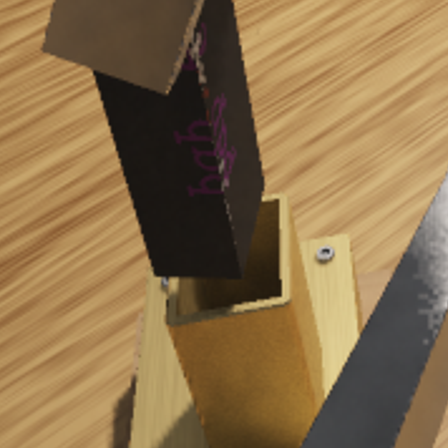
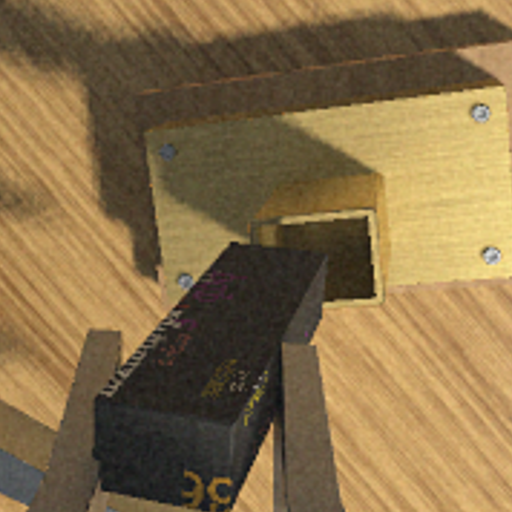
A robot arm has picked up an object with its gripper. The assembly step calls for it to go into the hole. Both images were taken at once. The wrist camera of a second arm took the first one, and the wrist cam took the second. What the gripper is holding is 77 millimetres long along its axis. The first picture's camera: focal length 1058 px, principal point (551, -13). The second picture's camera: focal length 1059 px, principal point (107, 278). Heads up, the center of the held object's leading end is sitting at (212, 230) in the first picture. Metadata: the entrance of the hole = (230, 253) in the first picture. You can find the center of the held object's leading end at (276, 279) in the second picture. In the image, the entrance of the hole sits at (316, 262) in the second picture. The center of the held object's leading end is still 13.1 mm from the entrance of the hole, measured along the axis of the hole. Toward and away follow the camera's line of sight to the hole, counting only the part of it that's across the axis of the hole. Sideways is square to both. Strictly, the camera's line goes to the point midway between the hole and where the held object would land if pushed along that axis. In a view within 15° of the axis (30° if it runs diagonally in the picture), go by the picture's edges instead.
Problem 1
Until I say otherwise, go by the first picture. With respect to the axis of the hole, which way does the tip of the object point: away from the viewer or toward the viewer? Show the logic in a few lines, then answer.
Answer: Tip at (212, 230)
30 mm back along its center line: (181, 96)
If it were straight, that would be at (172, 87)
The difference has a component of 10.8 px toward the viewer
At about 4.46 px/mm, that's 10.8 / 4.46 = 2.4 mm
Its back end leans asin(2.4 / 30) = 5° that way, so its tip points away from the viewer
Answer: Away

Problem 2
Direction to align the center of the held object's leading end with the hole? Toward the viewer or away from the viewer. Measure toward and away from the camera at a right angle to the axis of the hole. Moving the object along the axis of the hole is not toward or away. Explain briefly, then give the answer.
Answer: The first picture: tip at (212, 230), hole at (230, 253)
The second picture: tip at (276, 279), hole at (316, 262)
Let g be the gap along the axis, d the offset away from the first picture's camera, and s the offset to the right in the first picture
s ≈ -1.6 mm
In the first picture it looks 4.4 mm out along the axis: 0.68 g + 0.74 d = 4.4
In the second picture it looks 5.7 mm out along the axis: 0.25 g - 0.61 d + 0.75 s = 5.7
Solving: g = 13.0 mm, d = -6.0 mm
Answer: Away

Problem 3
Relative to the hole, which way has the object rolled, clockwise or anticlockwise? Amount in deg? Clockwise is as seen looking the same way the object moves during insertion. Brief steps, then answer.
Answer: Across its tip, its midline runs from (170, 229) to (254, 231)
Matched to the hole, that would run from (169, 236) to (255, 224)
So it's rolled about 12° clockwise
Answer: Clockwise, 12°

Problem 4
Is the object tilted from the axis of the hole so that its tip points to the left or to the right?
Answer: Left
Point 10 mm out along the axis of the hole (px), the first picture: (219, 213)
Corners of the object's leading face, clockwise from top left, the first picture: (185, 184), (265, 186), (242, 280), (155, 278)
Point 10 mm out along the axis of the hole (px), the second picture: (311, 274)
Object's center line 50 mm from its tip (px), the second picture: (212, 378)
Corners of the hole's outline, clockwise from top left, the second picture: (256, 226), (368, 215), (376, 298), (266, 306)
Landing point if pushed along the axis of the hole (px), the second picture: (284, 263)
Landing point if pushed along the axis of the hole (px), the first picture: (227, 283)

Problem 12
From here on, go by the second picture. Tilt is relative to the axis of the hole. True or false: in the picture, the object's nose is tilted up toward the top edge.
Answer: True

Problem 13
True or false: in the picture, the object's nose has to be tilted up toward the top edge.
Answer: False
